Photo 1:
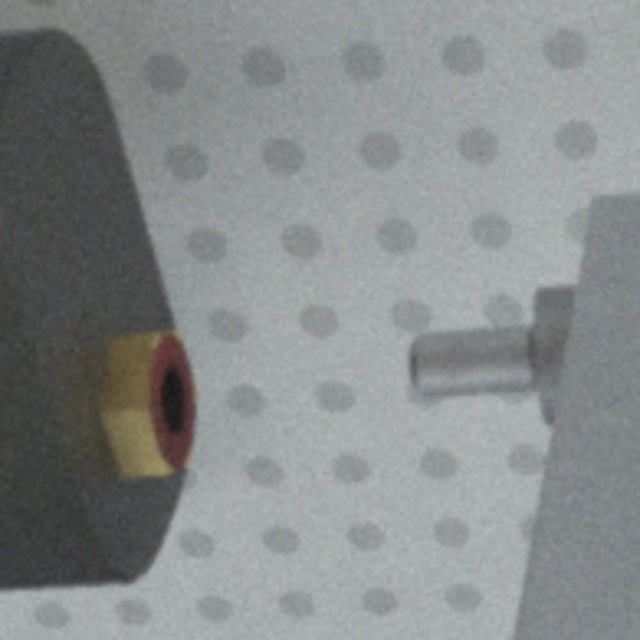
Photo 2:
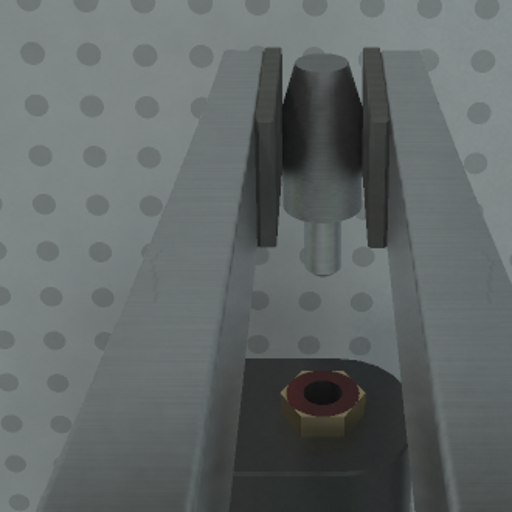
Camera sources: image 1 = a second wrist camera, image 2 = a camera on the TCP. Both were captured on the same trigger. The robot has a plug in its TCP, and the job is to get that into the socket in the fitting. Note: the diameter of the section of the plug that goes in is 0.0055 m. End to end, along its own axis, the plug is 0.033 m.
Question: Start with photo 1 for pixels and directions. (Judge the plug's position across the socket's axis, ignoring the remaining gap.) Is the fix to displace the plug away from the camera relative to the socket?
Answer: No
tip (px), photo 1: [414, 366]
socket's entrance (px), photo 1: [173, 401]
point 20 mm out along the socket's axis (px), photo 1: [410, 385]
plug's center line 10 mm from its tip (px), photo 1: [532, 357]
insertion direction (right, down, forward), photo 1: [-1.00, 0.07, 0.07]
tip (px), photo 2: [323, 270]
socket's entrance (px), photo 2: [322, 392]
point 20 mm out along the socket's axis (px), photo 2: [322, 279]
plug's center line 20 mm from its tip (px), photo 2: [322, 148]
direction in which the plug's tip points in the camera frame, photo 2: [0.01, 0.94, 0.35]
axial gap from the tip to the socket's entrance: 19.9 mm
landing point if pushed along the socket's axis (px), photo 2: [323, 381]
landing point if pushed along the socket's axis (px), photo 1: [181, 381]
